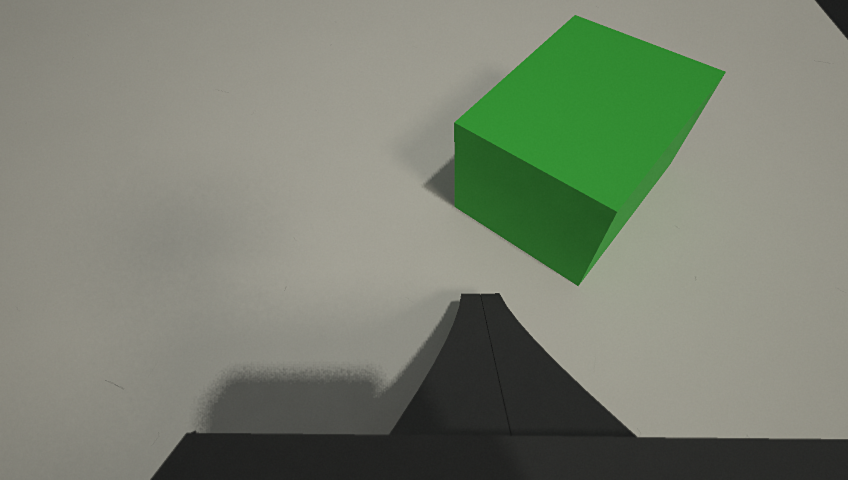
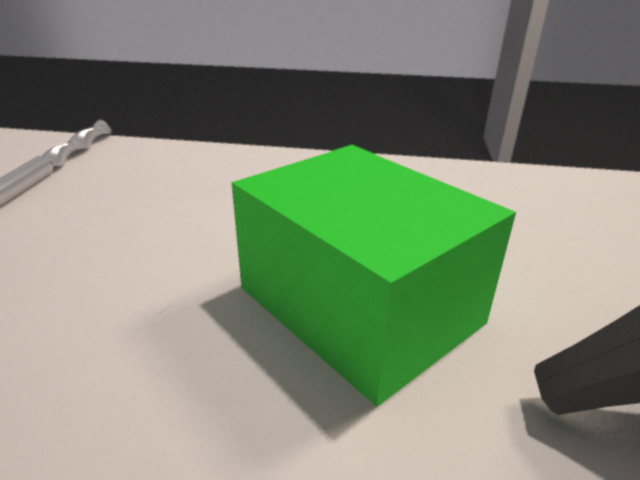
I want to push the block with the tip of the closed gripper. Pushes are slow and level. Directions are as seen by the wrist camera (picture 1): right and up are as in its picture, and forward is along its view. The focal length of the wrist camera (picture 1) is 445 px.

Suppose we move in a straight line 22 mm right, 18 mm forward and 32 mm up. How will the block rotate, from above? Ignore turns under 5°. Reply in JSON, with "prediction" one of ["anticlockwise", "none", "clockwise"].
{"prediction": "none"}

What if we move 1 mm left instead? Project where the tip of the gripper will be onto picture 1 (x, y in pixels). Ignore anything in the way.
(477, 301)

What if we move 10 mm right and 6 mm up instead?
(506, 284)
